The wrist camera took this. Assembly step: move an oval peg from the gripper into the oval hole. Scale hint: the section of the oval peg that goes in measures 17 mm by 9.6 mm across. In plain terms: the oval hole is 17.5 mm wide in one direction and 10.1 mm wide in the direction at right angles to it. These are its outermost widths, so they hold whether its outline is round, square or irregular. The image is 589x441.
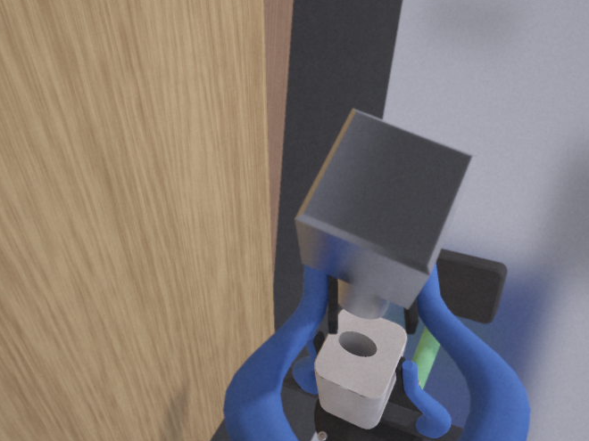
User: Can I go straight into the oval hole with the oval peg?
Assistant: No. Tilt the oval peg's tail end 3 degrees left and 12 degrees farther from the camera, pivoting on its tip. Shift the oval peg 8.2 mm farther from the camera. Then push it straight in.
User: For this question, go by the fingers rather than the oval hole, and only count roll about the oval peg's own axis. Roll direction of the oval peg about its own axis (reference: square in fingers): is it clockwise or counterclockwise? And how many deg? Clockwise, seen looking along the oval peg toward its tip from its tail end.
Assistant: 24 degrees clockwise
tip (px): [360, 302]
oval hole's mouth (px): [357, 343]
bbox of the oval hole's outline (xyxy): [338, 331, 377, 356]
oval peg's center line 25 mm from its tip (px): [366, 280]
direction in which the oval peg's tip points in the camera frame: [-0.02, 0.33, 0.94]
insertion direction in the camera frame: [0.02, 0.52, 0.85]
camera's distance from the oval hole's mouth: 21.3 cm
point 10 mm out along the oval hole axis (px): [357, 334]
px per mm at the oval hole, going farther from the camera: 2.2
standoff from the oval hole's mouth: 55.7 mm
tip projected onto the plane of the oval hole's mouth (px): [357, 362]
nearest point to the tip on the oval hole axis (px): [360, 280]
